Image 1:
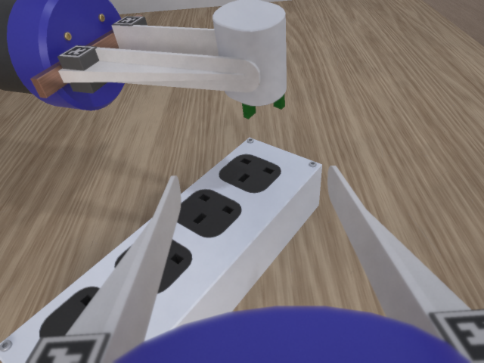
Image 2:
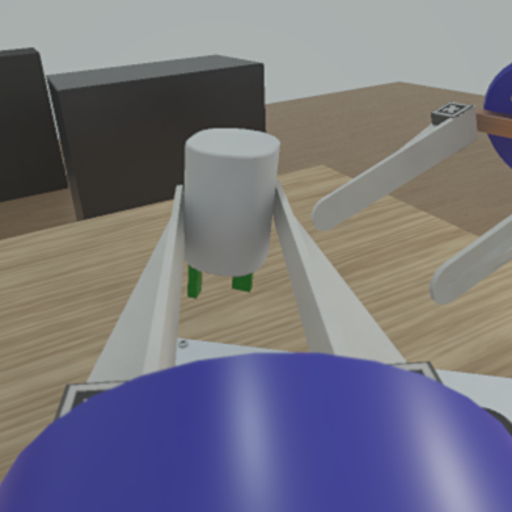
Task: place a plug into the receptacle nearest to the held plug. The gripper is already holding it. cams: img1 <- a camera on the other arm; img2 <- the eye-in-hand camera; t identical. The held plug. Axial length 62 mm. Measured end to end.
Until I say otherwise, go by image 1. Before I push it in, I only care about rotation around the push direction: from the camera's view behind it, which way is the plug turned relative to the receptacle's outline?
Clockwise
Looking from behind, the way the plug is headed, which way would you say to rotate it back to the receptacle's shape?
Counterclockwise.
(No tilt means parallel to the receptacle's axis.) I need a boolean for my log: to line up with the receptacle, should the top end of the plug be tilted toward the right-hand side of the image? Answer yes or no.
yes
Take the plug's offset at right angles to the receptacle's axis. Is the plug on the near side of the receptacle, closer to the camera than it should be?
Yes
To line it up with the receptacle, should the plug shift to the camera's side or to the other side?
the other side
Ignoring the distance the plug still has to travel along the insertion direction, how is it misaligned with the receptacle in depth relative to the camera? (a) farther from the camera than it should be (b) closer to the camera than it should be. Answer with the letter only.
b
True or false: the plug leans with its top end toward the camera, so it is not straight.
True
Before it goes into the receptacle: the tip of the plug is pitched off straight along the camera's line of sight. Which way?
Away from the lens
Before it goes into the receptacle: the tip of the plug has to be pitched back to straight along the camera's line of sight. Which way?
Toward the lens
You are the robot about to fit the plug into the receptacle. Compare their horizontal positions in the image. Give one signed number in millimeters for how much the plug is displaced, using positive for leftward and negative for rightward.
-8.3 mm
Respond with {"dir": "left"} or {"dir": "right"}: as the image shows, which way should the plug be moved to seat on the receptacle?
{"dir": "left"}
